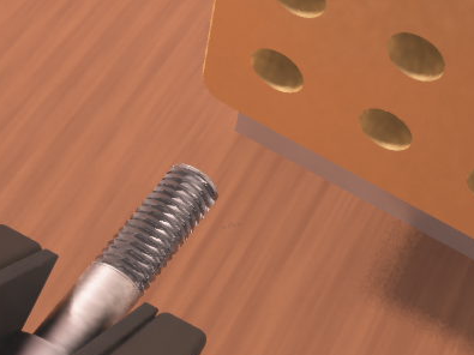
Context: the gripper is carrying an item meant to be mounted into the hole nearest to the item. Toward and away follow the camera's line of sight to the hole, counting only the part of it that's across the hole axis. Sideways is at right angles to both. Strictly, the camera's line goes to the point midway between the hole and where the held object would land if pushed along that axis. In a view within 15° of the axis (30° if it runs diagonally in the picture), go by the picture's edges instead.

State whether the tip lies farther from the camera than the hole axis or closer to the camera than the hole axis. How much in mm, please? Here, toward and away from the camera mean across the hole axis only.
3.1 mm farther
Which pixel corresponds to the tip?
[195, 182]
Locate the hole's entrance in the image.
[277, 70]
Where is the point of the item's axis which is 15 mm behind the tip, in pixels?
[131, 262]
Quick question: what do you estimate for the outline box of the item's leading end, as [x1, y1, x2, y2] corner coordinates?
[172, 162, 219, 201]
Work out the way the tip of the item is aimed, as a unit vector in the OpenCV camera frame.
[0.39, -0.67, 0.63]
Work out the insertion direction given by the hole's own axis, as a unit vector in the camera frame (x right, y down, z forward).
[0.36, -0.69, 0.63]
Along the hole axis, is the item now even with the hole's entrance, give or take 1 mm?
No
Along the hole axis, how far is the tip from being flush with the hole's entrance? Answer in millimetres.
21.5 mm
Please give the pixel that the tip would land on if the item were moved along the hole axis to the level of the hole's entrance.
[271, 81]
